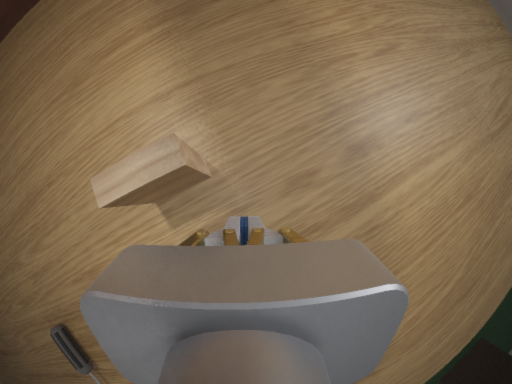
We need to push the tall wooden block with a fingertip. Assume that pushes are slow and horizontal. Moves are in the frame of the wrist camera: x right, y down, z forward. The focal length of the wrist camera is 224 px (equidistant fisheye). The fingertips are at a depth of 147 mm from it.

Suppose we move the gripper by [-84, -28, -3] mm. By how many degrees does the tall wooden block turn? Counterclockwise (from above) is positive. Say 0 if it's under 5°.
-34
